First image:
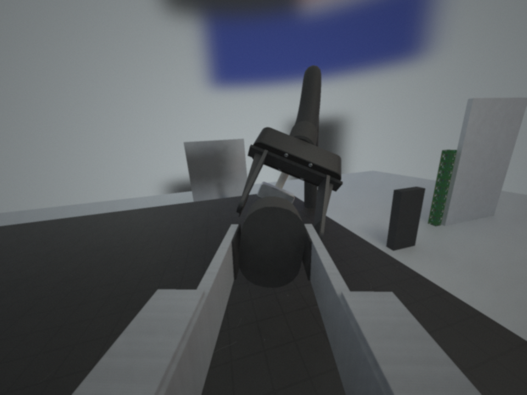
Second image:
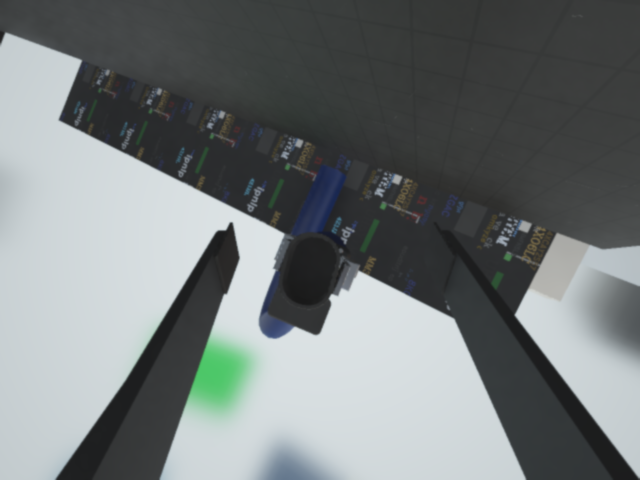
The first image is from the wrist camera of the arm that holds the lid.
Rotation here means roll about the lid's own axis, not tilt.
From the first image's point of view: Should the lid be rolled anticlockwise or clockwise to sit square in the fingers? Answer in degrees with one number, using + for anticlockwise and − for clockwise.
+8
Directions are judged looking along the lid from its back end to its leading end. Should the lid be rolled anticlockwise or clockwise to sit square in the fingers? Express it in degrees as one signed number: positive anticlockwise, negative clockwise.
+8
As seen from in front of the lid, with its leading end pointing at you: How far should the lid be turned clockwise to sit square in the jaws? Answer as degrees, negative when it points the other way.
+8
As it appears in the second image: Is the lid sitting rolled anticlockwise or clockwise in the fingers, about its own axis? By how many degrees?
8 degrees anticlockwise
